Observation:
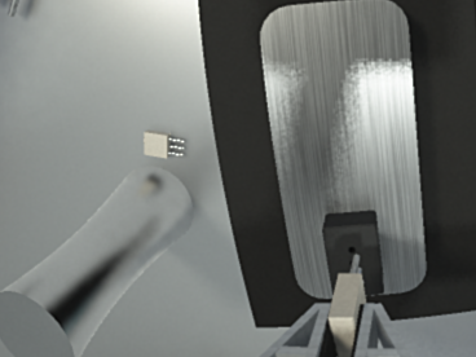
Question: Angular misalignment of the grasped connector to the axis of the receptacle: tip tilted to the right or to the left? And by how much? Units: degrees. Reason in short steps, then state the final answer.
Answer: Tip at (358, 269)
20 mm back along its center line: (346, 335)
If it were straight, that would be at (357, 324)
The difference has a component of 11.0 px to the left
At about 5.58 px/mm, that's 11.0 / 5.58 = 2.0 mm
Its back end leans asin(2.0 / 20) = 6° that way, so its tip points to the right
=> right, 6°
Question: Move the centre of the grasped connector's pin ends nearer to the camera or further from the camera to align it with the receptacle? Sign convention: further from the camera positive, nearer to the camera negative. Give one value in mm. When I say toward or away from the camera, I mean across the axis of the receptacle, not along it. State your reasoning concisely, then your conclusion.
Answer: Tip at (358, 269), receptacle at (353, 263)
Gap along the axis ≈ 10.8 mm
Pushed straight in, it lands at (359, 246)
Its miss has a component of 16.8 px nearer to the camera
Scale that way ≈ 3.67 px/mm
Offset = 16.8 / 3.67 = 4.6 mm
=> 4.6
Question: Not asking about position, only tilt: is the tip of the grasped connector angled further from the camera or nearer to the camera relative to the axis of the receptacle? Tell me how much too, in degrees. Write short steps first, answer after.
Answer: Tip at (358, 269)
20 mm back along its center line: (346, 335)
If it were straight, that would be at (357, 324)
The difference has a component of 12.5 px further from the camera
At about 4.26 px/mm, that's 12.5 / 4.26 = 2.9 mm
Its back end leans asin(2.9 / 20) = 8° that way, so its tip points nearer to the camera
=> nearer, 8°
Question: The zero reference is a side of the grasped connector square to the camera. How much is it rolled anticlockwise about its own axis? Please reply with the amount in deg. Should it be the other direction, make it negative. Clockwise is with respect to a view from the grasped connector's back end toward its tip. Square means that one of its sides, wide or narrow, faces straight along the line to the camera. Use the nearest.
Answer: 15
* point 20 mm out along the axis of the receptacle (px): (351, 310)
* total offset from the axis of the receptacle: 4.7 mm
